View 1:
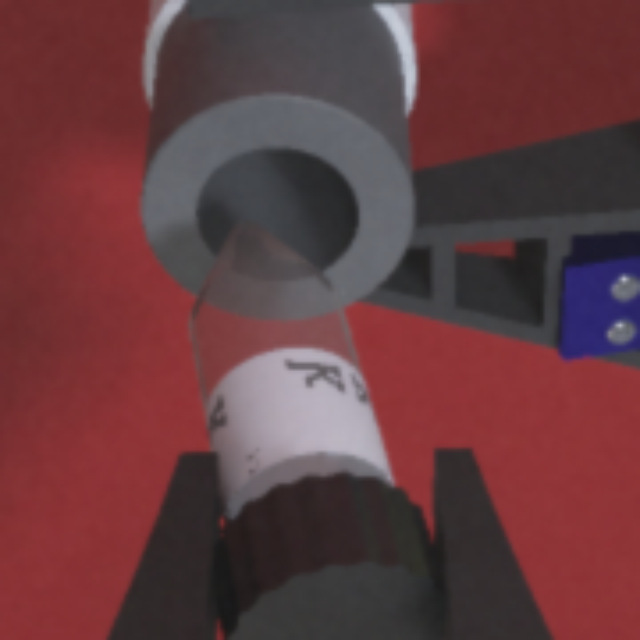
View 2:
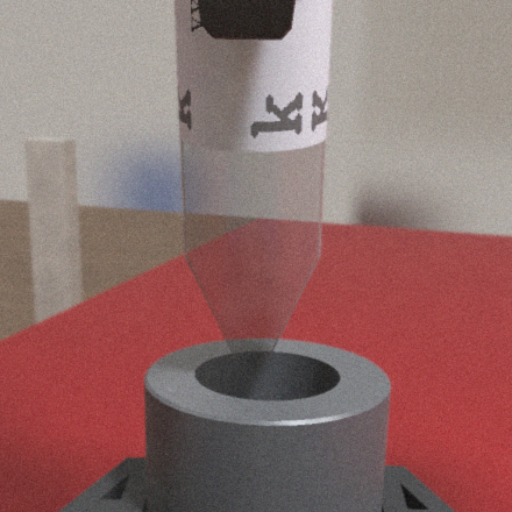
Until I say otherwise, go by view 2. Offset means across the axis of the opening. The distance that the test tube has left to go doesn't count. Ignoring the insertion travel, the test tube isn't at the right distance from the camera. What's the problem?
It's too far from the camera.
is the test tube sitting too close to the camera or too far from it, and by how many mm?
too far from the camera, 4.0 mm
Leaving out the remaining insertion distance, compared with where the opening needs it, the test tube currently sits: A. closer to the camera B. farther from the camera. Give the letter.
B
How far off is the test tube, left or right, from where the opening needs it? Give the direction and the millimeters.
2.1 mm left
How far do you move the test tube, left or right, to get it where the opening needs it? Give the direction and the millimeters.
2.1 mm right
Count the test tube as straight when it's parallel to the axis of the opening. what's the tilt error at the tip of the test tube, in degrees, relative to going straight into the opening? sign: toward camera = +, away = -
-9.5°
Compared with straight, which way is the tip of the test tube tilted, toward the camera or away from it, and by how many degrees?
Away from the camera, 9.5°
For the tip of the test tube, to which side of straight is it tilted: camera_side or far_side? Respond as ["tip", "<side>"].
["tip", "far_side"]
